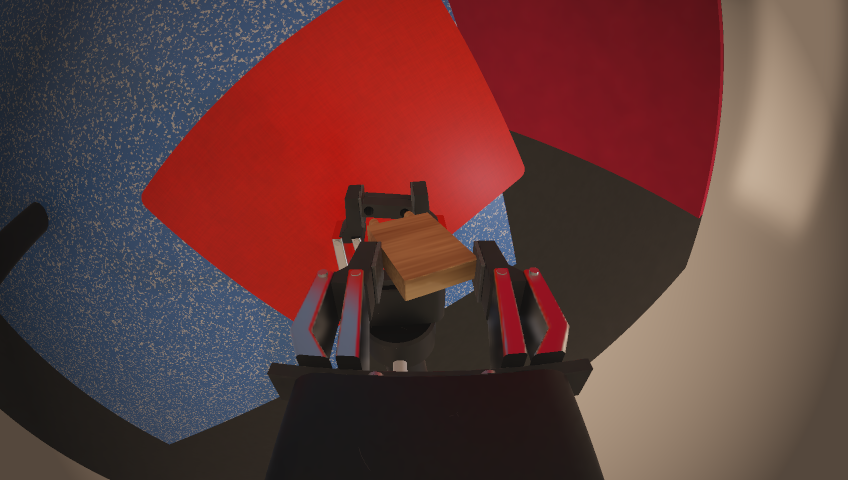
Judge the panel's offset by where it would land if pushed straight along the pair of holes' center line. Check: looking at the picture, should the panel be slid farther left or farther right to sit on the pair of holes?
Farther left
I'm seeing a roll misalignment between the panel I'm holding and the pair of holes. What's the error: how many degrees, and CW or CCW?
7° CCW
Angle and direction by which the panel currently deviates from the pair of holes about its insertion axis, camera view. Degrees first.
7° counterclockwise
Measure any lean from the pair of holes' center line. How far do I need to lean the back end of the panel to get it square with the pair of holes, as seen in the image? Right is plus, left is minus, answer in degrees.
-22°
